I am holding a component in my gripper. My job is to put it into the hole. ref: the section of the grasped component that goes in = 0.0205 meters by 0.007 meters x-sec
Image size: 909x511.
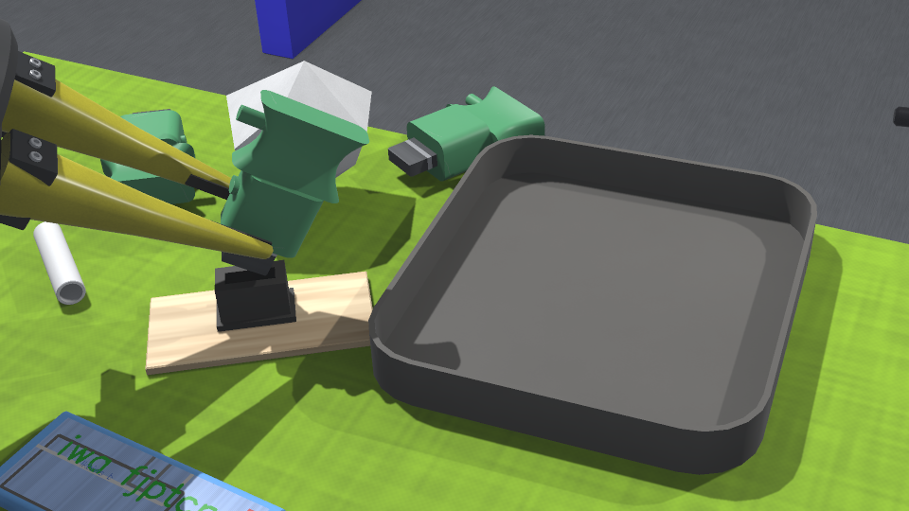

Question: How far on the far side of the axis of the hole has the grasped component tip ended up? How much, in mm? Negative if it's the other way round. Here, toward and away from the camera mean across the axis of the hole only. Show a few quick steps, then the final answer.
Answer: Leading end at [243, 264], hole at [250, 275]
Gap along the axis ≈ 5.4 mm
Pushed straight in, it lands at [245, 274]
Its miss has a component of 1.8 px away from the camera
Scale that way ≈ 1.41 px/mm
Offset = 1.8 / 1.41 = 1.3 mm
Answer: 1.3
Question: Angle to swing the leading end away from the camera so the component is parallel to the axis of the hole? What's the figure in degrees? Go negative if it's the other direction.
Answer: 2
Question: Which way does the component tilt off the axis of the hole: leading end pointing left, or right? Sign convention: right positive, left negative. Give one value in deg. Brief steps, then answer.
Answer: Leading end at [243, 264]
50 mm back along its center line: [290, 168]
If it were straight, that would be at [225, 165]
The difference has a component of 64.0 px right
At about 2.5 px/mm, that's 64.0 / 2.5 = 25.6 mm
Its back end leans asin(25.6 / 50) = 31° that way, so its leading end points left
Answer: -31
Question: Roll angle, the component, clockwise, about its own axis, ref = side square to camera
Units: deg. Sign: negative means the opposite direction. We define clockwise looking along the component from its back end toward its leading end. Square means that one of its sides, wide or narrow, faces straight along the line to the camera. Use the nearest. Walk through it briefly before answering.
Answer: Across its leading end, its midline runs from [221, 257] to [264, 271]
Square to the camera, that would run from [222, 254] to [264, 274]
So it's rolled about 14° counterclockwise
Answer: -14
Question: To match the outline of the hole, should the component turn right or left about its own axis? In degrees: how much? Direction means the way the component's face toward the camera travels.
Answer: 0°
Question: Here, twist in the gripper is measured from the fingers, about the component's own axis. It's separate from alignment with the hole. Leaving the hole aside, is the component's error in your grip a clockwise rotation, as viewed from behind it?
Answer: Yes
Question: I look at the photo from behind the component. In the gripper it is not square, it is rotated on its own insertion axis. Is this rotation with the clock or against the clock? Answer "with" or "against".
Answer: with
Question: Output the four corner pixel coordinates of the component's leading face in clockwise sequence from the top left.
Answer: [221, 253], [264, 267], [265, 275], [221, 261]
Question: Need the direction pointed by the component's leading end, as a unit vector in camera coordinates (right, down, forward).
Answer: [-0.46, 0.79, 0.41]
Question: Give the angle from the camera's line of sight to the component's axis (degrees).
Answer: 61°
